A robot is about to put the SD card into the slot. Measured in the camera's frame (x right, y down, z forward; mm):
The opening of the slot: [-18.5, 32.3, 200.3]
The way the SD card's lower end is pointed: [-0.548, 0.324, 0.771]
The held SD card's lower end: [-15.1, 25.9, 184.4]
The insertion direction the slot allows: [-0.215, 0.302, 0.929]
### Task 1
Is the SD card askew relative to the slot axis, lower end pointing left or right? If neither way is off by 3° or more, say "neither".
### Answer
Left
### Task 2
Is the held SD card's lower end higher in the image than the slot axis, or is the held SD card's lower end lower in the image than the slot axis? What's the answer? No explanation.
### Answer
Higher
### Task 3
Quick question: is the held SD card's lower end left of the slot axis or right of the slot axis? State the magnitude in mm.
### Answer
Left, 0.3 mm
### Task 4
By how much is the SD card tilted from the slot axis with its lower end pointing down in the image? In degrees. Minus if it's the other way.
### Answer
4.0
